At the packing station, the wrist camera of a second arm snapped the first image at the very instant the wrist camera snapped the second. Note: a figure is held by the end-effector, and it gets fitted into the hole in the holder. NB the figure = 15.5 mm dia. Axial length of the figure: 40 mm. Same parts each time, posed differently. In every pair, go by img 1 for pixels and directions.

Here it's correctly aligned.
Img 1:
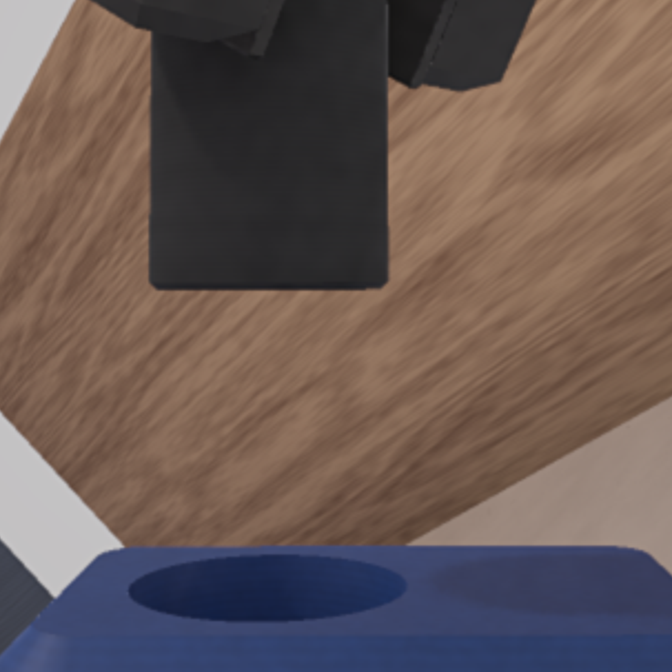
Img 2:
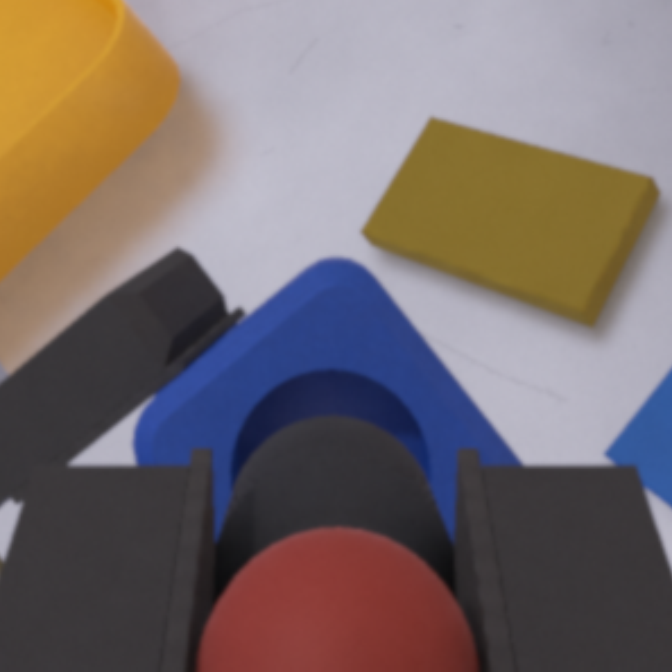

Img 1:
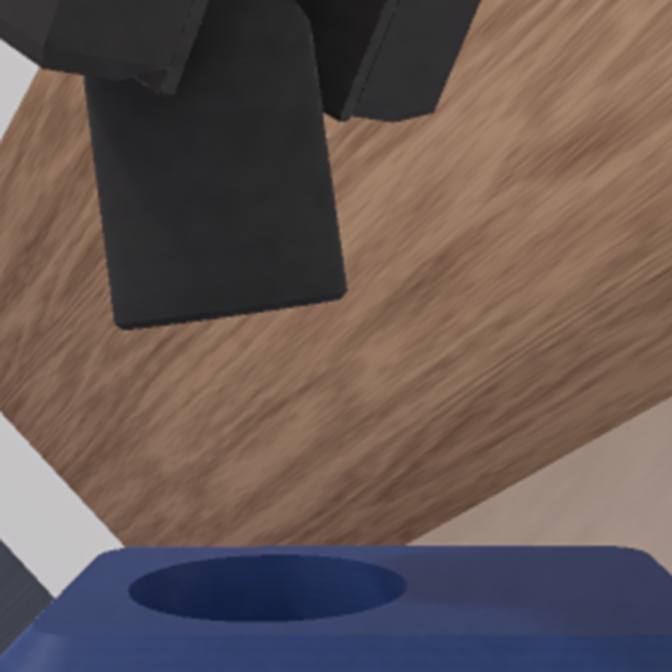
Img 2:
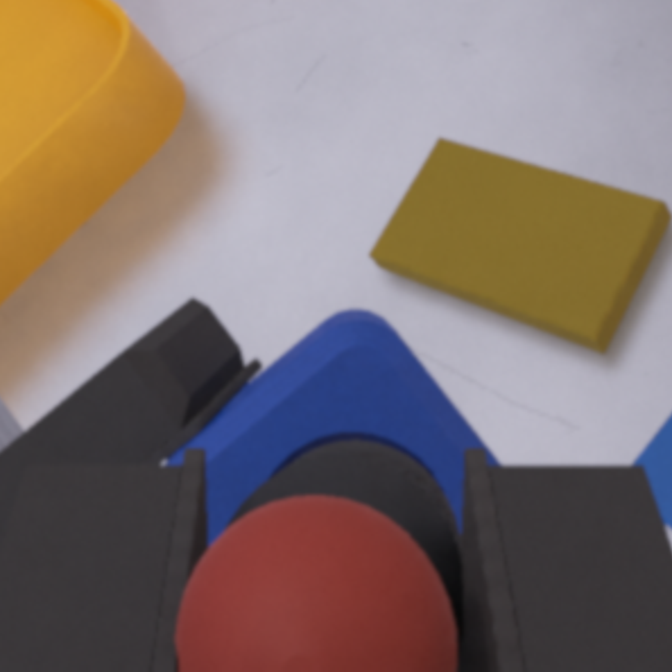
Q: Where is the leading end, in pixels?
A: [233, 314]
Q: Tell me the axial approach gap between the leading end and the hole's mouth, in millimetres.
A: 17.1 mm

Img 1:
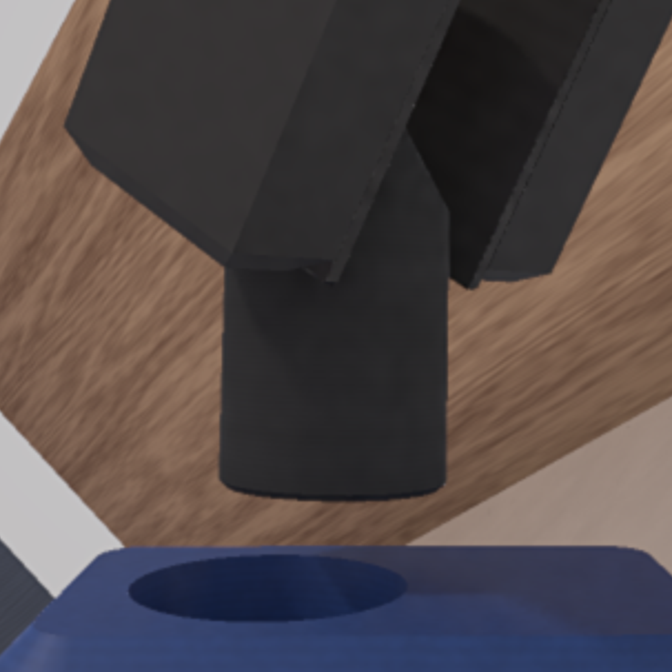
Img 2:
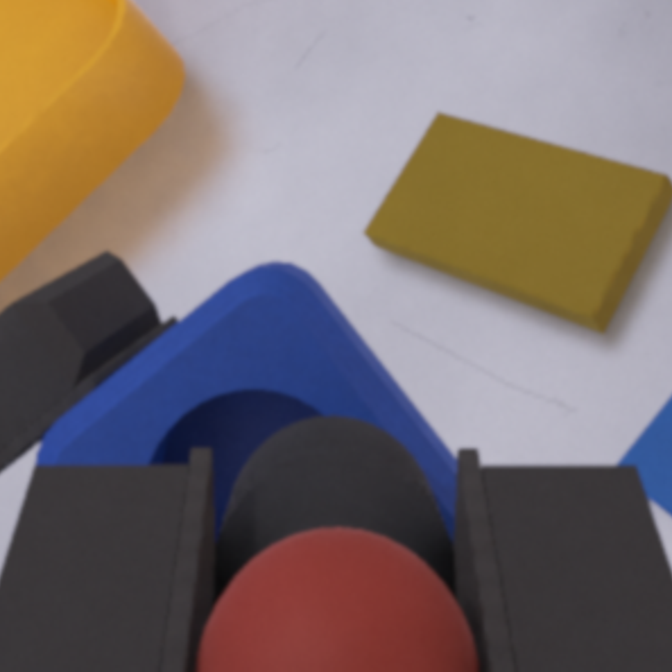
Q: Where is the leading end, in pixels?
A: [332, 486]
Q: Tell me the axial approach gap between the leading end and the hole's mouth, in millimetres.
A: 5.4 mm

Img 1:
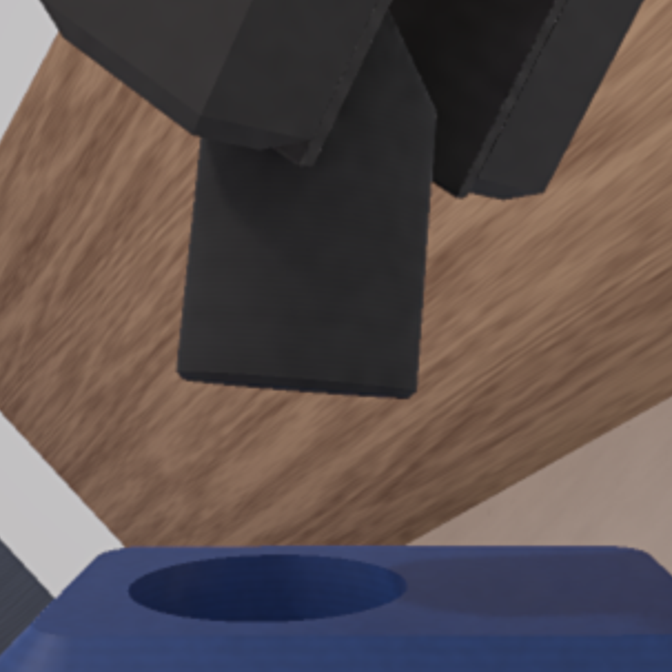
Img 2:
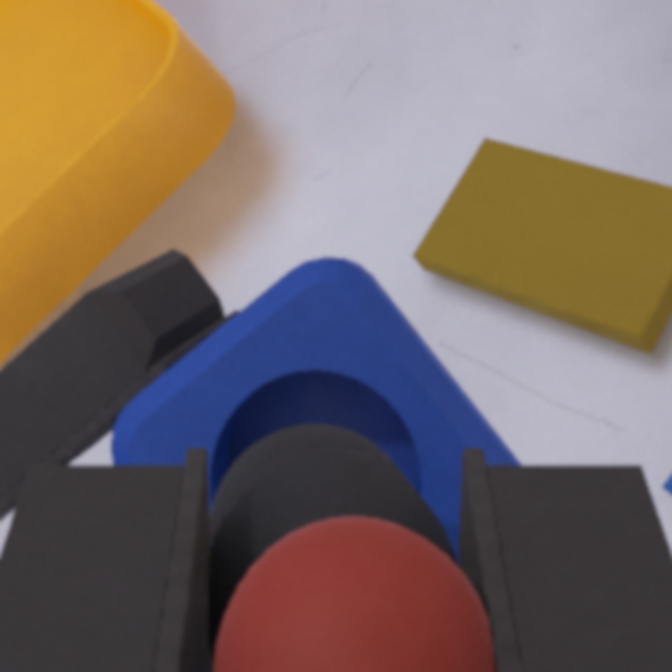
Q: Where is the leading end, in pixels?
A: [296, 389]
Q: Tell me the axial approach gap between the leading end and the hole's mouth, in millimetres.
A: 12.4 mm

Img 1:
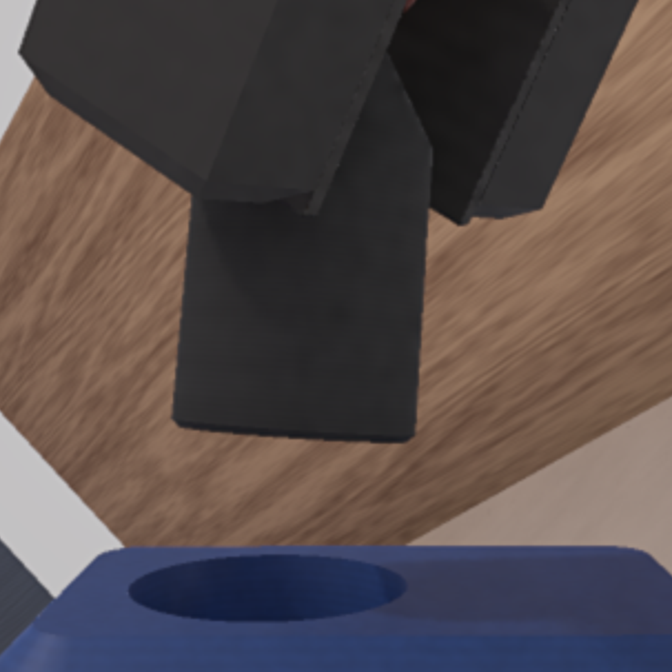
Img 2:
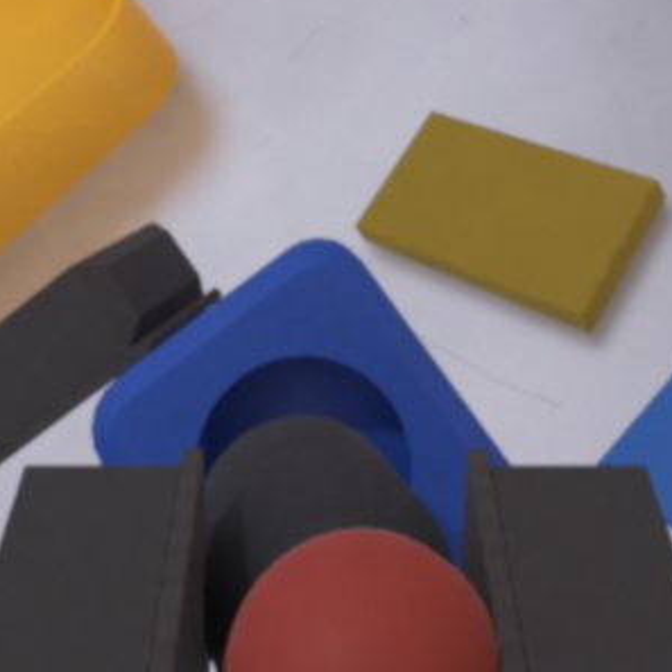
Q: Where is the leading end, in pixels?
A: [293, 434]
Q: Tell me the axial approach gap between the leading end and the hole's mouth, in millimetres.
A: 9.7 mm

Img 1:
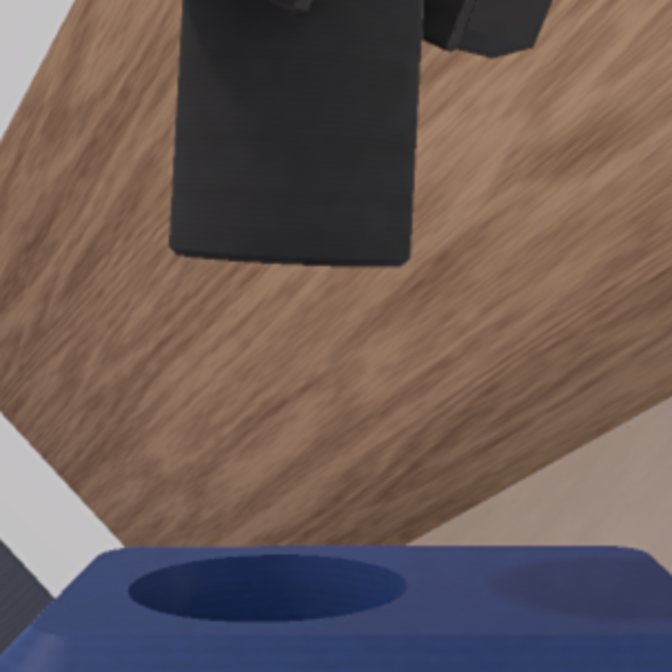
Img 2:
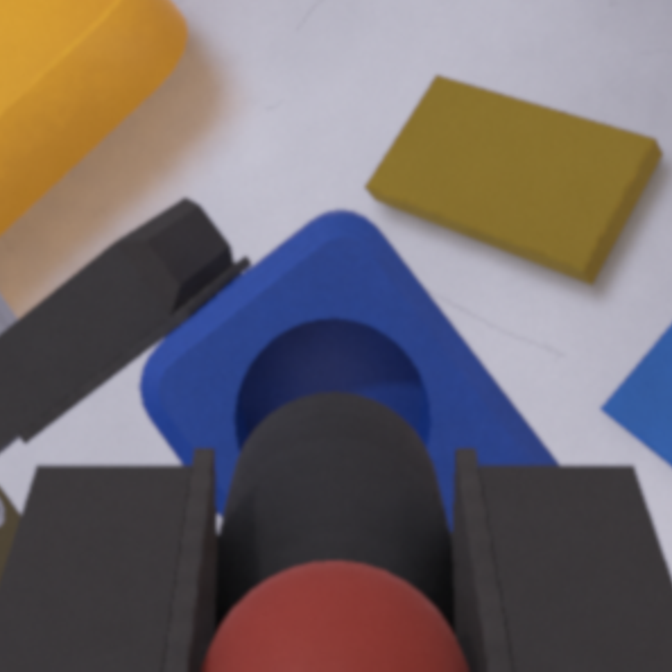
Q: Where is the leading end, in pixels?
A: [289, 260]
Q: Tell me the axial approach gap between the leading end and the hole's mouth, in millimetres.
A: 20.7 mm
